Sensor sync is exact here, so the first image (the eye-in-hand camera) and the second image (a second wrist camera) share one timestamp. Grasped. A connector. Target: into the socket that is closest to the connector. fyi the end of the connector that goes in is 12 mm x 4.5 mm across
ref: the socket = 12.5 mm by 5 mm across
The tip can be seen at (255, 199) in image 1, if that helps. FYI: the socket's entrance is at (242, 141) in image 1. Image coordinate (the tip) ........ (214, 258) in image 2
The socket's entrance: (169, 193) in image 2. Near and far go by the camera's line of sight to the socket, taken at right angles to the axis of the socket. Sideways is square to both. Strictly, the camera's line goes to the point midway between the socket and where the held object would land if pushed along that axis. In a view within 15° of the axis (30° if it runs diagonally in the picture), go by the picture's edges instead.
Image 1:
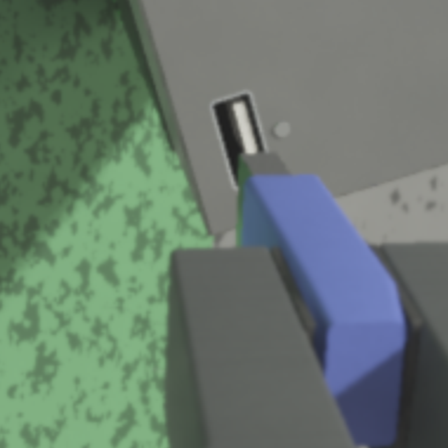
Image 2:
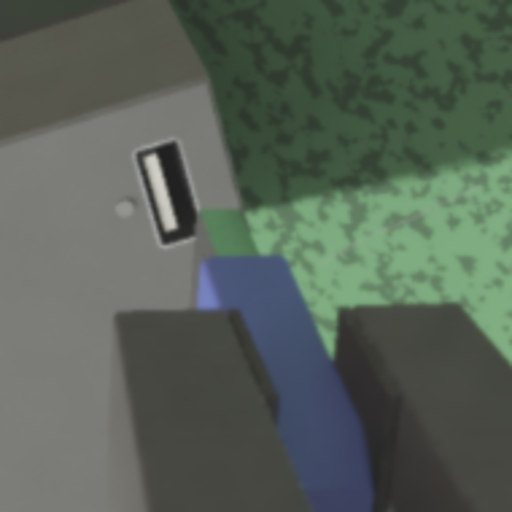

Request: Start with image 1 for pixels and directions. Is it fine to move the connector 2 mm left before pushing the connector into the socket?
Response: Not yet. That move goes the wrong way. Swing the connector's tail end 3 degrees away from the camera, pivoting on its tip. Turn it 17 degrees counterclockwise, as seen from its tail end. Shift the connector 2 mm right. Then push it straight in.
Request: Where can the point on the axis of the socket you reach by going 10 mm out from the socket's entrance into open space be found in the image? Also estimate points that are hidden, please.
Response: (257, 171)
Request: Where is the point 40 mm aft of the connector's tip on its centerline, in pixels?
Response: (344, 354)
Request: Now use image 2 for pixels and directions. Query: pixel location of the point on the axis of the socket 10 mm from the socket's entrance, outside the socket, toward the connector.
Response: (185, 232)
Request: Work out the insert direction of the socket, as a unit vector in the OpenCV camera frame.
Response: [-0.03, -0.43, 0.90]
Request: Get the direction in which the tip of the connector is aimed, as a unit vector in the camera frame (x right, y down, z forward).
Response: [-0.03, -0.48, 0.88]
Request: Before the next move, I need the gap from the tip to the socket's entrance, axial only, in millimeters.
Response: 17 mm
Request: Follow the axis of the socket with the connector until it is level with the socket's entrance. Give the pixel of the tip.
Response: (184, 189)
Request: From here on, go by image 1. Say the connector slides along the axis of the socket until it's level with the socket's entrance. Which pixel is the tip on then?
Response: (229, 145)
